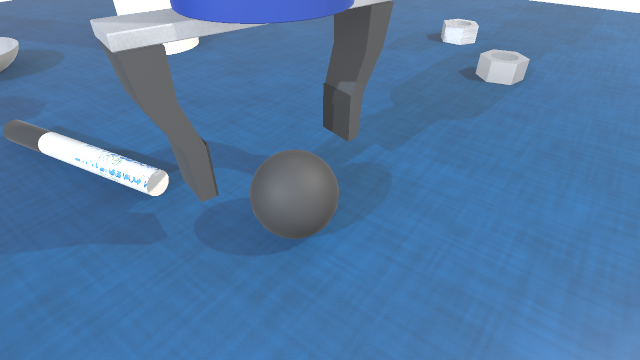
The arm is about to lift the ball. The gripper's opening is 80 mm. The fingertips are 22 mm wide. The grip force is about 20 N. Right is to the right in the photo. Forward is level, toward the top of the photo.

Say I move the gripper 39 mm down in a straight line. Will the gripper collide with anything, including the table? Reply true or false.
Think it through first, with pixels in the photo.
Path of the gripper's tip: [277, 156] to [282, 210]
Height above the table: 29 mm to -9 mm
After 30 mm, a finger hits the table at [324, 166].
Answer: true
